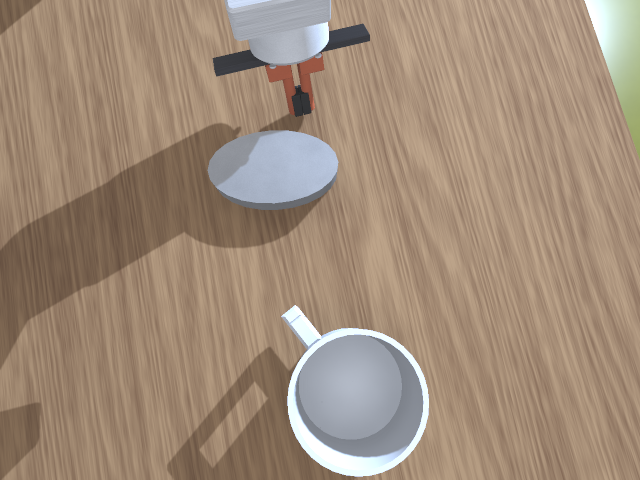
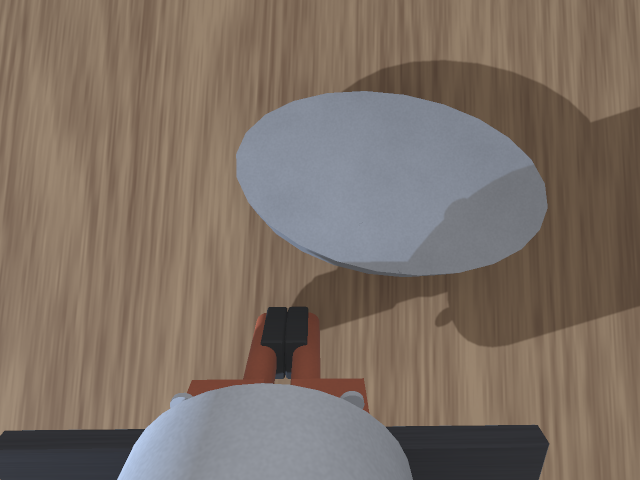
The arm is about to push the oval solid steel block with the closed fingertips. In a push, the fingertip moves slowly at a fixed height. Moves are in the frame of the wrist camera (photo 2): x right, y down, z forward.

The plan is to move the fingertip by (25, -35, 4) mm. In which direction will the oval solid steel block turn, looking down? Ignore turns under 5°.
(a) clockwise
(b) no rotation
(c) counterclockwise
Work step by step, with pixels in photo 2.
The push goes from (288, 323) to (358, 224).
In photo 2, it goes mostly up.
The center of mass is at (385, 188).
The push's line passes through the center of mass.
Pushing up, through the center of mass, slides it with almost no turn.
Answer: b

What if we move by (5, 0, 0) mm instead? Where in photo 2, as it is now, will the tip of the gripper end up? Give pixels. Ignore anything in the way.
(302, 323)

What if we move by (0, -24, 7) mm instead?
(290, 254)

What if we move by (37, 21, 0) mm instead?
(393, 383)

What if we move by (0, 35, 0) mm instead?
(288, 421)
